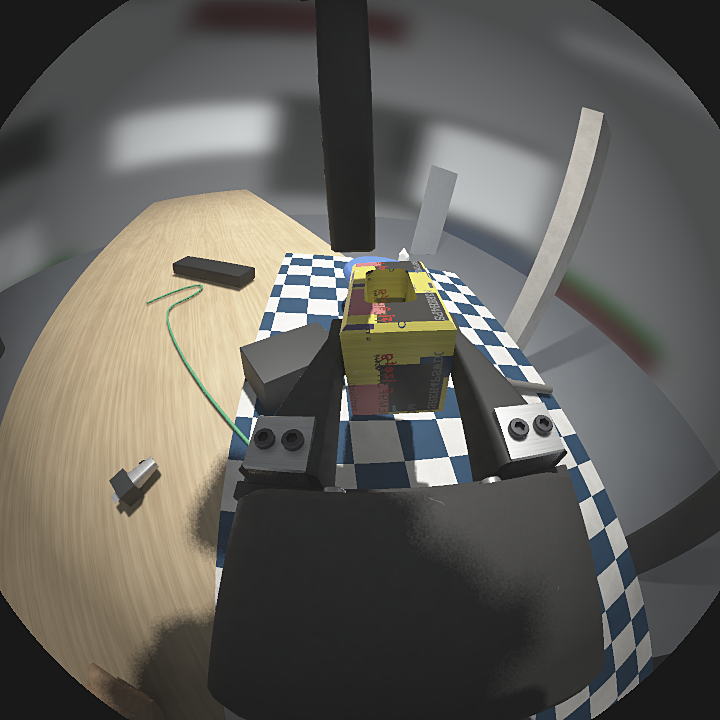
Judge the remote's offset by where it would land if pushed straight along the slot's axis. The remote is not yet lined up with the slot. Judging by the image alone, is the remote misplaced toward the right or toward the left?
Toward the left

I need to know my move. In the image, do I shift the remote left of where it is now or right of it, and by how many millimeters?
Right of it, 13 mm

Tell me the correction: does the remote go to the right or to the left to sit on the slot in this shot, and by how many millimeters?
To the right, 13 millimeters

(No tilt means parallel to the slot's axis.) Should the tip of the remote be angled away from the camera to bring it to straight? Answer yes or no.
no

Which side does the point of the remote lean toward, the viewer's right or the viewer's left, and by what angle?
The viewer's left, 3°

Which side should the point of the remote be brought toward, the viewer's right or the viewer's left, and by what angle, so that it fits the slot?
The viewer's right, 3°
